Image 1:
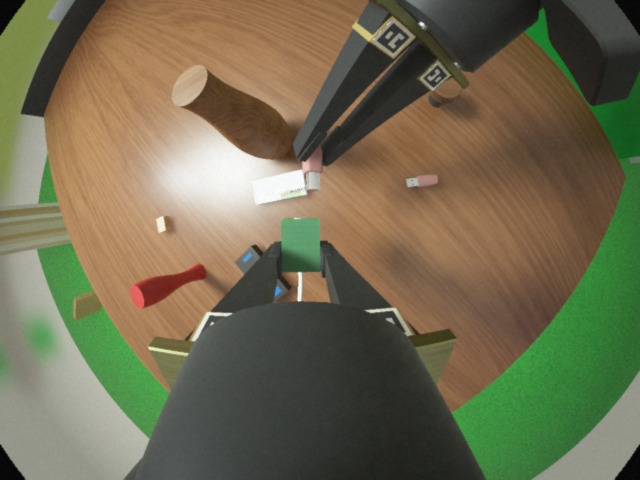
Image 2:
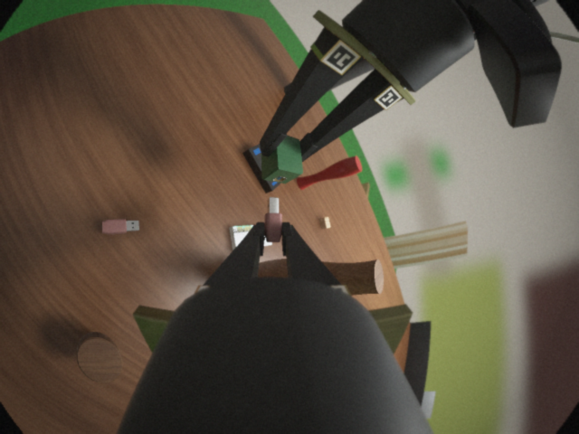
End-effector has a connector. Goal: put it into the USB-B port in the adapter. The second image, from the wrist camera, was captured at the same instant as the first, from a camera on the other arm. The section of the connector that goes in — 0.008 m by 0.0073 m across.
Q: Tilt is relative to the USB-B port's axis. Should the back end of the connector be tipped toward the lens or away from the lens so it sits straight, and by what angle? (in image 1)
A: Toward the lens, 6°

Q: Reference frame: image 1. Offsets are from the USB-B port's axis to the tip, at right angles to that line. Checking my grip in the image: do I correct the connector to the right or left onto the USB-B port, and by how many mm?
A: Left, 8.8 mm
